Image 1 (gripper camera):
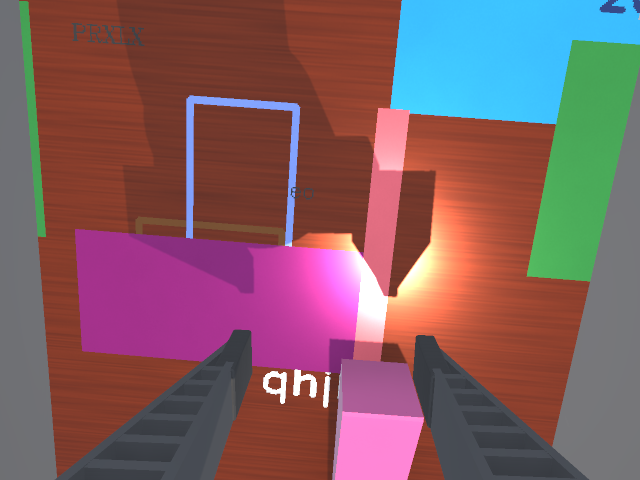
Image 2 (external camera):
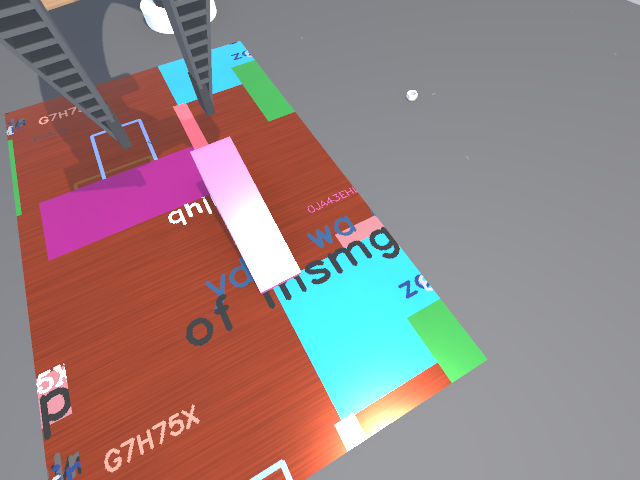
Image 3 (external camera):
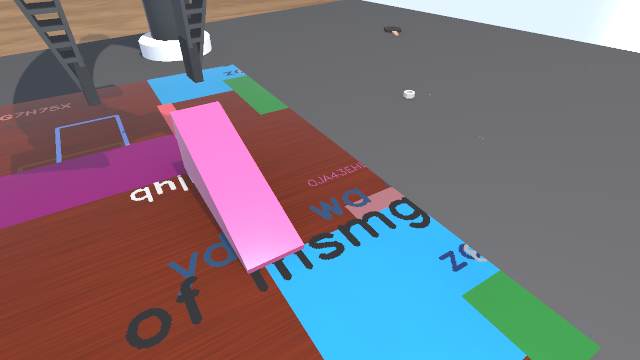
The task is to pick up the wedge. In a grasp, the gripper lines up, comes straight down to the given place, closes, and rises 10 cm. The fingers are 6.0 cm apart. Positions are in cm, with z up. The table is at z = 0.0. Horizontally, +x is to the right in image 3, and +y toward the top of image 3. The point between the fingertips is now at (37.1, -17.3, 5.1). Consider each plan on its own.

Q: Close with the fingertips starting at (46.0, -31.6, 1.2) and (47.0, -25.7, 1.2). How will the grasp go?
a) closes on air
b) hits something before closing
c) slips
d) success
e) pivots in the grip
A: b

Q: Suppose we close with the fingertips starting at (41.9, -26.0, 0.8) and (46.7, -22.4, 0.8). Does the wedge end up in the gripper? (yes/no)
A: yes

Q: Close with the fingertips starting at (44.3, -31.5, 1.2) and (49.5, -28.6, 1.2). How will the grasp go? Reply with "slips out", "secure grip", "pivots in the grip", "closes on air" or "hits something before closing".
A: closes on air
